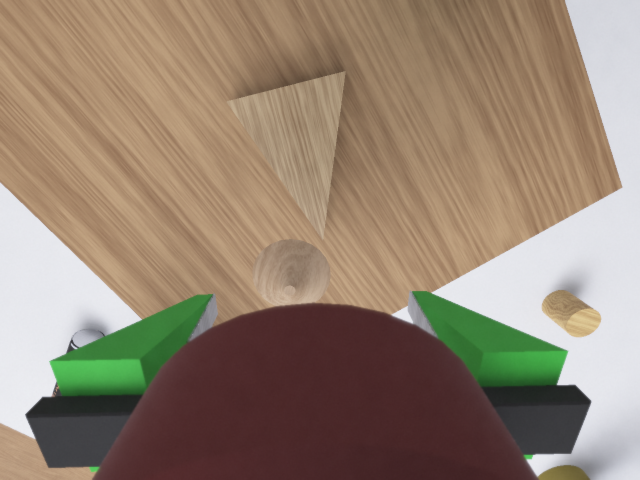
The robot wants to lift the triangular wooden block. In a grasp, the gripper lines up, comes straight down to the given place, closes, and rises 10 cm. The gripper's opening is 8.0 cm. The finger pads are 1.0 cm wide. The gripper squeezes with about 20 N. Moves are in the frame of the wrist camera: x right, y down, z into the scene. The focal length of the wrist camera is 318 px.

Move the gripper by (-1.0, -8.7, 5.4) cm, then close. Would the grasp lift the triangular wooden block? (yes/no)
yes
